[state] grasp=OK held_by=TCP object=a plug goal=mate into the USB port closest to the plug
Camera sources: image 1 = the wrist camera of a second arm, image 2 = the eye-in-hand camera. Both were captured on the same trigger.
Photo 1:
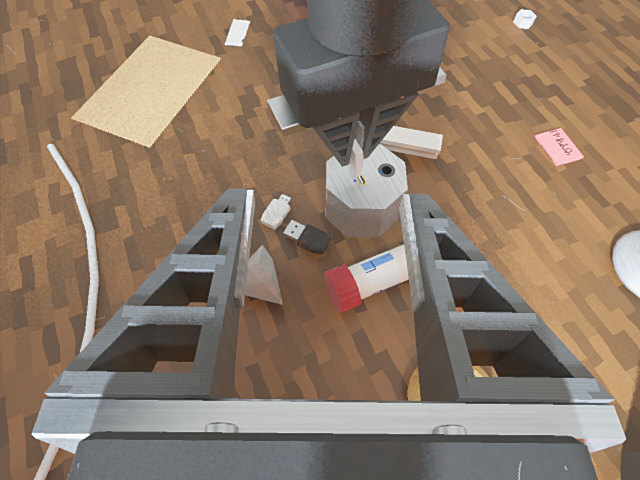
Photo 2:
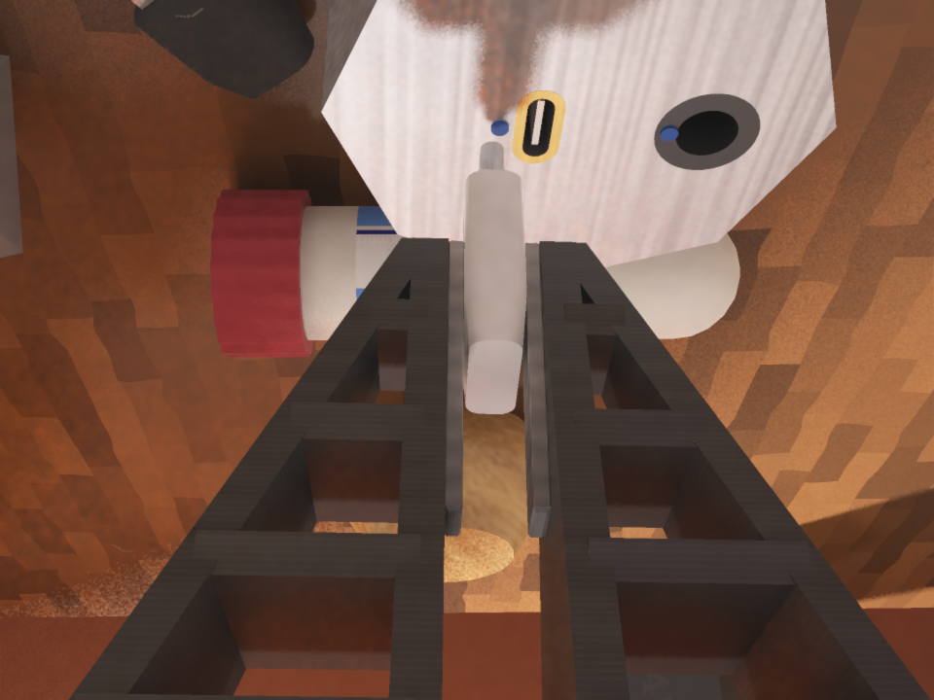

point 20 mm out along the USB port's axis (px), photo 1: [363, 159]
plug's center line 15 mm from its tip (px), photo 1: [354, 160]
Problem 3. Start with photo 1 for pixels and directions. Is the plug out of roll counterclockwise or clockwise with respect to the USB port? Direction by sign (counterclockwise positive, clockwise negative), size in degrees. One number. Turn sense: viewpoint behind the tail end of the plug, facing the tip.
1
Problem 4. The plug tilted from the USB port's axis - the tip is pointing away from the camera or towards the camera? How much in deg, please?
0°
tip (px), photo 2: [490, 167]
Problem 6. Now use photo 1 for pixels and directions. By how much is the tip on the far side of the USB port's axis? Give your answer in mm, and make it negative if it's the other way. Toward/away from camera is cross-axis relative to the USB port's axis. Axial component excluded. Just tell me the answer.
-2.6
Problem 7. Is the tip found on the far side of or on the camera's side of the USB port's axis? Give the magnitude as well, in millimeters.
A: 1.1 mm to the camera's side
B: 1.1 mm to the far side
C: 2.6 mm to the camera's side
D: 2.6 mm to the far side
C
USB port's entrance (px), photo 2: [538, 128]
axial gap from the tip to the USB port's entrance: 6.5 mm
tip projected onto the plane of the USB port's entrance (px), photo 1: [352, 181]
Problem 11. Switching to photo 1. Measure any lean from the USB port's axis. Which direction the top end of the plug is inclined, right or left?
It is inclined to the left.
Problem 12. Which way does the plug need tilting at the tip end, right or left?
Left
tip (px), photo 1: [353, 175]
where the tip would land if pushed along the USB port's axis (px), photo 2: [488, 125]
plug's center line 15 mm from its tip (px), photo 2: [491, 276]
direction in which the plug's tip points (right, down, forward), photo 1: [0.03, 0.49, 0.87]
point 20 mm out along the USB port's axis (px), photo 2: [549, 269]
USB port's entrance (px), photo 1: [360, 178]
